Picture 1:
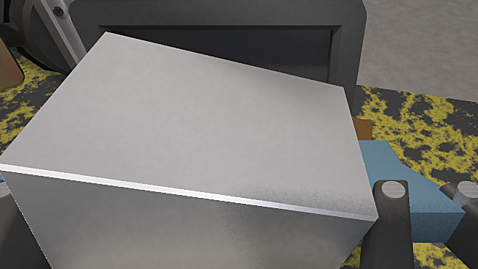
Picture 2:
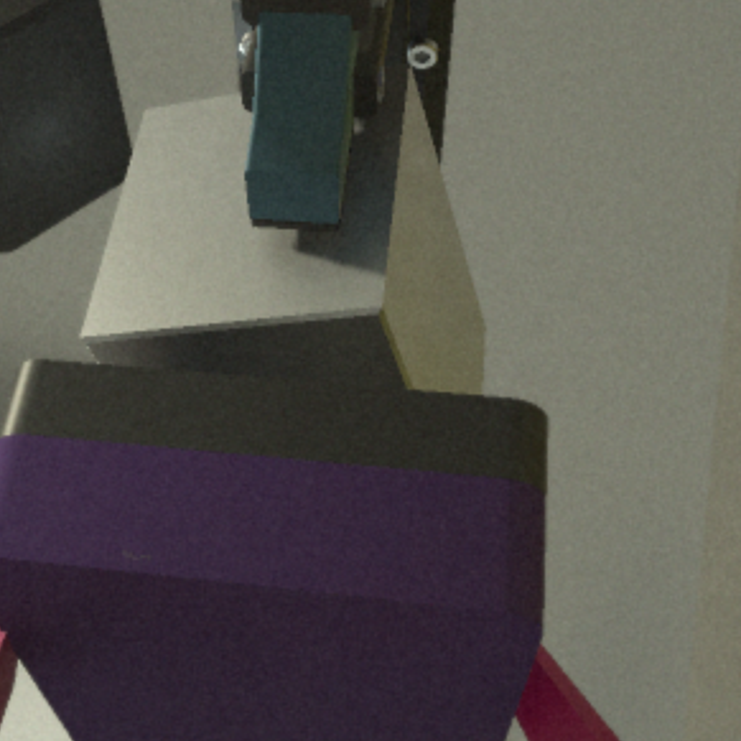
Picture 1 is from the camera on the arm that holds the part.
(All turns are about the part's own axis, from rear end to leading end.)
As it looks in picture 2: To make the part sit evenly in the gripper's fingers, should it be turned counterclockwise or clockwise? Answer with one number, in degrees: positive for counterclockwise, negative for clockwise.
-15
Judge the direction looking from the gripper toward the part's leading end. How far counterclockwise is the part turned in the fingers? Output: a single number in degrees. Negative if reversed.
-15
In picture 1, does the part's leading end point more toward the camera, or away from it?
Away
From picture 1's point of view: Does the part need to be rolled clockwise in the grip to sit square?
No
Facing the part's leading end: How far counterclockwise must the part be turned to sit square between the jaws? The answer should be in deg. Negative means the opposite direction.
-15
